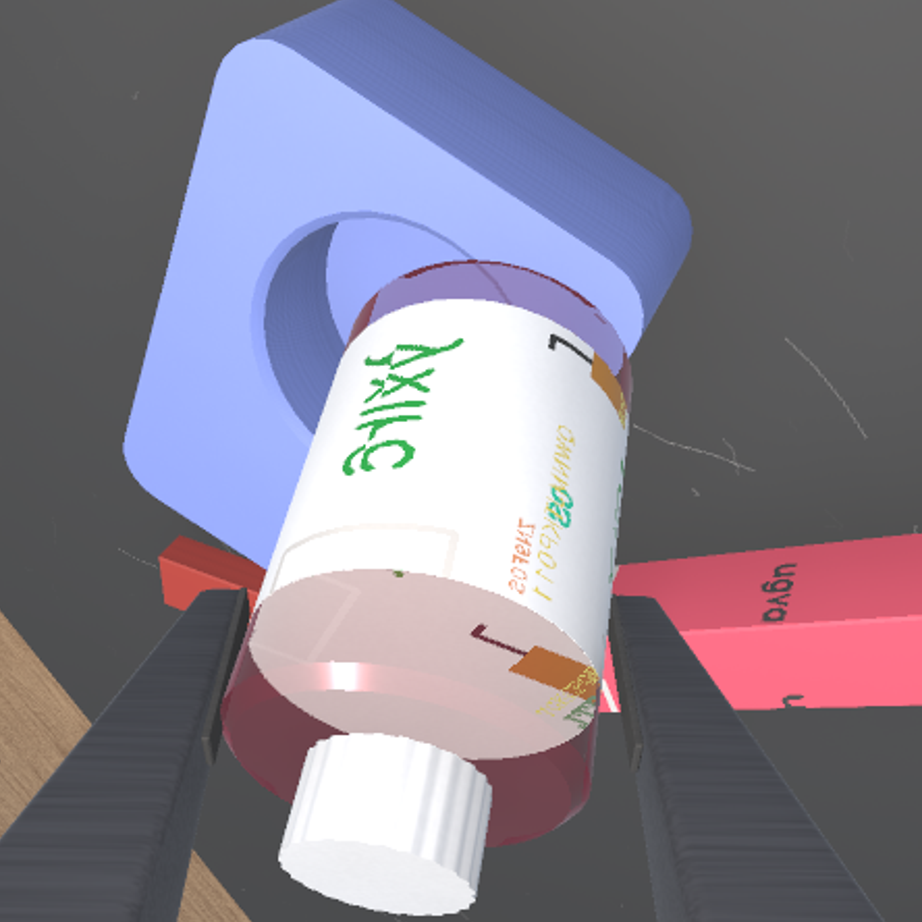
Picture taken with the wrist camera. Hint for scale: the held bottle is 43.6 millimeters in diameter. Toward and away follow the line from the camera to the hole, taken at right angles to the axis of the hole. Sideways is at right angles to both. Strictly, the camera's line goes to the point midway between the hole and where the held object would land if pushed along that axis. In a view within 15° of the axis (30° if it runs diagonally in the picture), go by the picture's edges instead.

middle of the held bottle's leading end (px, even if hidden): (489, 371)
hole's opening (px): (388, 368)
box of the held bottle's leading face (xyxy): [363, 264, 618, 460]
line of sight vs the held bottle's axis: 43 degrees
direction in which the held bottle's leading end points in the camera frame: [0.18, -0.80, 0.57]
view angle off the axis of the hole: 38 degrees
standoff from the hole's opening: 12.7 mm
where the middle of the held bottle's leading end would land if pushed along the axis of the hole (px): (516, 336)
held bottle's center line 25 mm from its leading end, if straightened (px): (425, 455)
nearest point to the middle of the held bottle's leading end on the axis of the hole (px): (356, 403)

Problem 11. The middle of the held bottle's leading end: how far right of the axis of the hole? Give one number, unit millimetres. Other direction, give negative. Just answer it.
12.8

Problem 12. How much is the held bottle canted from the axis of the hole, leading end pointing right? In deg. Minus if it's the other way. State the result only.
-17

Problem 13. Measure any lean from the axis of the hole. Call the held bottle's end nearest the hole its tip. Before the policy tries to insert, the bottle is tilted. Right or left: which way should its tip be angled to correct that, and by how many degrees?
Right, 17 degrees

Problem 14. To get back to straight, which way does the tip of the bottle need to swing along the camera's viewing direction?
Away from the camera

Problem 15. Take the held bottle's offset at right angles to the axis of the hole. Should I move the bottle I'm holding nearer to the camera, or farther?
I should move it farther.

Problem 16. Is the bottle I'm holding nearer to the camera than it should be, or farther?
It's nearer than it should be.
